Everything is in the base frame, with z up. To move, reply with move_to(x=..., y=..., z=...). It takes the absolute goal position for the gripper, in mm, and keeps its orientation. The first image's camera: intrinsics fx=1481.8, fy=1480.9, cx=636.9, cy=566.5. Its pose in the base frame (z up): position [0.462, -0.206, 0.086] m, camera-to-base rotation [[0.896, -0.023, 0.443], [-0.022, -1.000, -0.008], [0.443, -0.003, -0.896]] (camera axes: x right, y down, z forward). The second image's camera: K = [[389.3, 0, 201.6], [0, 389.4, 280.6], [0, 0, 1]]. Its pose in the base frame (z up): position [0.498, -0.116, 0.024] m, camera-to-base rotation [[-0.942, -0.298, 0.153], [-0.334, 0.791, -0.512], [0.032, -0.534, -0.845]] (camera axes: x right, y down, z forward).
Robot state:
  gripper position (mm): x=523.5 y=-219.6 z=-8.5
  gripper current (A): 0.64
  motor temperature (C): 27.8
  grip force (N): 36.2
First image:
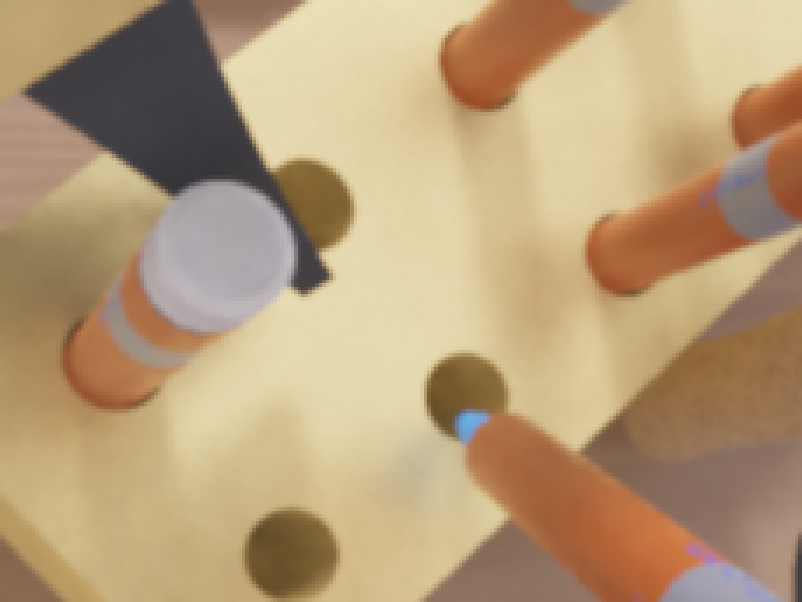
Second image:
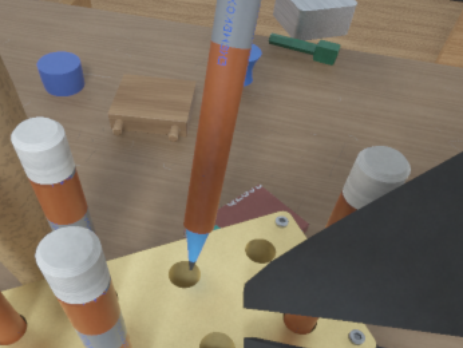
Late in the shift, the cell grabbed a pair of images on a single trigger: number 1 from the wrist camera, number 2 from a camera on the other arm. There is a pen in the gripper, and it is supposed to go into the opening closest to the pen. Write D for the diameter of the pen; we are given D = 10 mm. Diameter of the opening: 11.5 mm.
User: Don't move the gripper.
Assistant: move_to(x=523.5, y=-219.6, z=-8.5)
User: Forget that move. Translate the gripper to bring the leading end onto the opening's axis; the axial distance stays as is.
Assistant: move_to(x=524.9, y=-217.2, z=-8.5)
